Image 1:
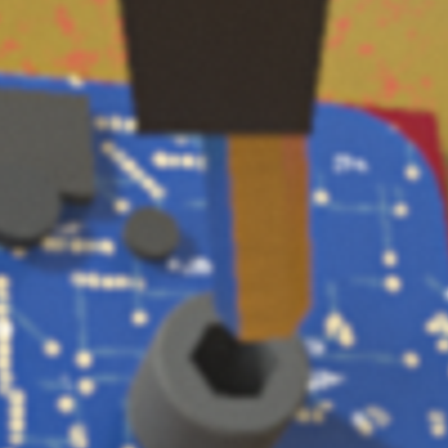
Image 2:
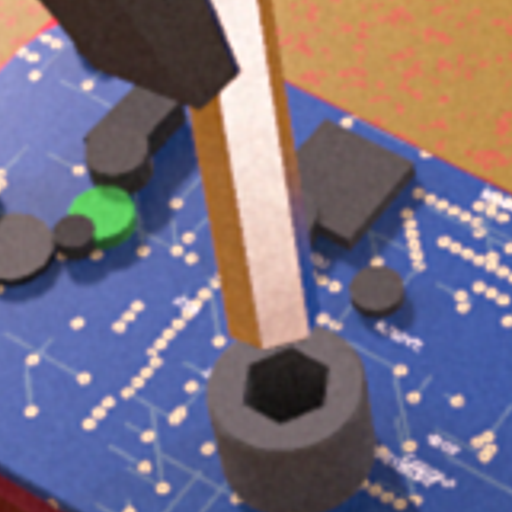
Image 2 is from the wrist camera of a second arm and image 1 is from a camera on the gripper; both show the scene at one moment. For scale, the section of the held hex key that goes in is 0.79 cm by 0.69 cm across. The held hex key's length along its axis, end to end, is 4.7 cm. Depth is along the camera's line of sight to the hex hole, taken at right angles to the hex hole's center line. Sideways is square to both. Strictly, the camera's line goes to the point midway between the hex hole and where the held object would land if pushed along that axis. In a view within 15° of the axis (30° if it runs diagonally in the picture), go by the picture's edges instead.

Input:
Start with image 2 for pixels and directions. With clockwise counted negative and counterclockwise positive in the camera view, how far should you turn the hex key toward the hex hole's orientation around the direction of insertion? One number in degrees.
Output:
+4.7°

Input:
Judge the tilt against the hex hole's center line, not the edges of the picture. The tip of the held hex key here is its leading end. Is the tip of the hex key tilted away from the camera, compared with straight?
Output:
No

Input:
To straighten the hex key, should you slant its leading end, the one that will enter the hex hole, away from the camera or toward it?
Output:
away
